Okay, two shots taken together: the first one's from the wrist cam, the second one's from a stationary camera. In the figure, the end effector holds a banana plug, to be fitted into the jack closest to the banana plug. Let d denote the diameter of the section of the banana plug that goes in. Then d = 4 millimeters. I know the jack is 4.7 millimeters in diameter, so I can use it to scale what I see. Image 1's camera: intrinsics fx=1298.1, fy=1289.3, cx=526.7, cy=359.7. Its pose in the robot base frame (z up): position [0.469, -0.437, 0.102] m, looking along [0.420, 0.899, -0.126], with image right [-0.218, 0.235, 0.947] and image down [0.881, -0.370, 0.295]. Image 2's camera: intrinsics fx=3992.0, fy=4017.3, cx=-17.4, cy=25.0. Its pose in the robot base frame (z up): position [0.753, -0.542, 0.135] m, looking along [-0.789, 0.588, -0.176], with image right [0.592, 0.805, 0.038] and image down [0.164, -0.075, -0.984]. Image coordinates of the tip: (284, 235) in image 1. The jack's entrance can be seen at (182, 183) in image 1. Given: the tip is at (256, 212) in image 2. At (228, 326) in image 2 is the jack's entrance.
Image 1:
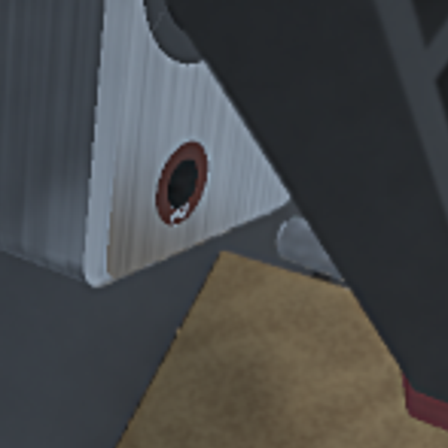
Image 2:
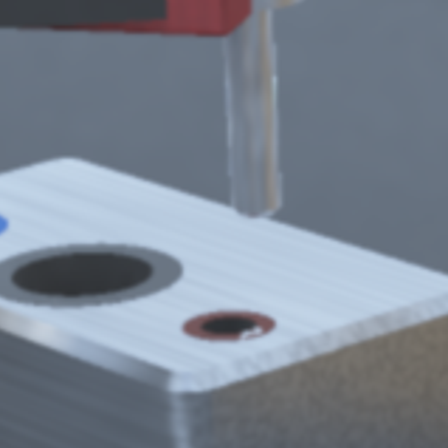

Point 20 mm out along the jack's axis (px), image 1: (382, 254)
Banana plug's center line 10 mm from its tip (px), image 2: (251, 93)
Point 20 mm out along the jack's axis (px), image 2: (217, 90)
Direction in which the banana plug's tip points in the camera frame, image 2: [0.06, 0.97, 0.25]
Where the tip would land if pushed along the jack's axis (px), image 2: (261, 327)
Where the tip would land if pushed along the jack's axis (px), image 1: (190, 201)
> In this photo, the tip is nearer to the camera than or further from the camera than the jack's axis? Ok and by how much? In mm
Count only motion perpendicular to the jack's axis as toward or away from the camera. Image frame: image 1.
Further, 2.4 mm
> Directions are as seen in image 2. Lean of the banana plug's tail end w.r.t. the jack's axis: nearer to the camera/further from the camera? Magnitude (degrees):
0 deg
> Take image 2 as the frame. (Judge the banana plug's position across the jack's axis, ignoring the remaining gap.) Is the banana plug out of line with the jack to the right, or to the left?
right
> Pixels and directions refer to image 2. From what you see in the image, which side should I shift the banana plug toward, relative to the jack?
The left
